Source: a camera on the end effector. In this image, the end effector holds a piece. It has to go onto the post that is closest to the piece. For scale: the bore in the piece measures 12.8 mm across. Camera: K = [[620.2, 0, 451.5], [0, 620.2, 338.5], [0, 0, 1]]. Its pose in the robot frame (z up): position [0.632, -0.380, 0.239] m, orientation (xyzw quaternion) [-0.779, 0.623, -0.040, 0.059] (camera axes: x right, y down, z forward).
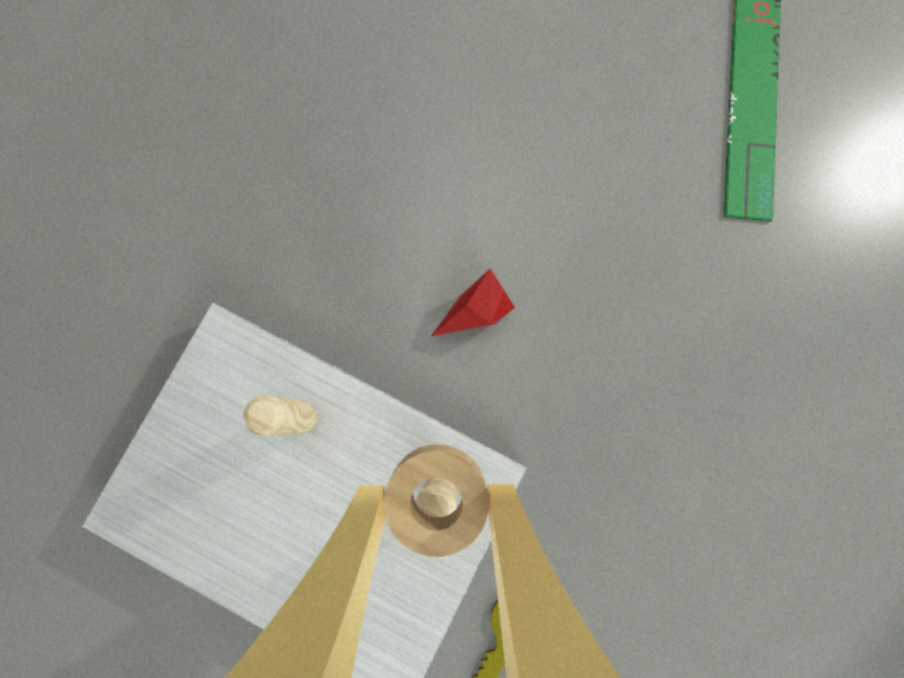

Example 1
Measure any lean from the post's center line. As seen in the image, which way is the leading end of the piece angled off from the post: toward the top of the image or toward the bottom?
top
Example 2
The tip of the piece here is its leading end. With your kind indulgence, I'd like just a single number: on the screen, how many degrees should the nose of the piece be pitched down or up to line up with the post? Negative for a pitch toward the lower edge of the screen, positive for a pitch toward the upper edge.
-8°
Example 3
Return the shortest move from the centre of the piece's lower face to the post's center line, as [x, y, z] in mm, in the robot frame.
[-5.0, -0.1, 0.0]
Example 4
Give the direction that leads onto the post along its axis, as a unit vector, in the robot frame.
[0.00, 0.00, -1.00]
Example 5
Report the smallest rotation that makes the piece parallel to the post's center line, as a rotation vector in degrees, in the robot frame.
[-2, 7, 0]
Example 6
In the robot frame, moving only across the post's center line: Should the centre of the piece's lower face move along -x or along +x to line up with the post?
-x
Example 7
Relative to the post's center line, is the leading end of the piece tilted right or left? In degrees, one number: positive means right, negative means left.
0
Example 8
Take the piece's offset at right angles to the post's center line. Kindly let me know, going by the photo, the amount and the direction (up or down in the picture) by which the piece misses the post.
Up, 4.9 mm
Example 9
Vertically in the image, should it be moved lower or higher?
Lower
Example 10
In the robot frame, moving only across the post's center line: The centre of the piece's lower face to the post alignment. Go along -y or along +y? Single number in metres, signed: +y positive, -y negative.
-0.0001
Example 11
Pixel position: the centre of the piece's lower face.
[437, 492]
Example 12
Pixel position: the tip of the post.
[434, 508]
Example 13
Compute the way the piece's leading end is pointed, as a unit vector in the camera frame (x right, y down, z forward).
[0.01, 0.01, 1.00]
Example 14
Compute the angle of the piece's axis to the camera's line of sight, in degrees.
13°
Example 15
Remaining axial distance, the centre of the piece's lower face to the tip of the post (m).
Can't tell exactly when looking along the axis: roughly 0.0010 to 0.0190 m. A look from the side would settle it.
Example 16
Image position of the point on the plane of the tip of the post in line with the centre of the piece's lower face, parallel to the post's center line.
[438, 489]
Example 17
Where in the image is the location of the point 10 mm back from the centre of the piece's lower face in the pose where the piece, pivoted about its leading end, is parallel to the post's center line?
[436, 497]
